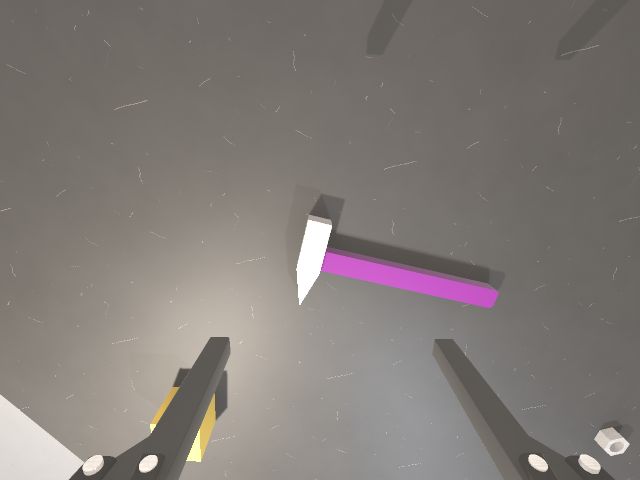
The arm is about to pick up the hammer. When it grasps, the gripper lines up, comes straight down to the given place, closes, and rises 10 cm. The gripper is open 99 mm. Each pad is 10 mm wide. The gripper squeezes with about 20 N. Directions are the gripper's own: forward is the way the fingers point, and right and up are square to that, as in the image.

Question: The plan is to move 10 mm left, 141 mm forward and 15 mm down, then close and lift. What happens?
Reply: A finger hits the hammer on the way in.
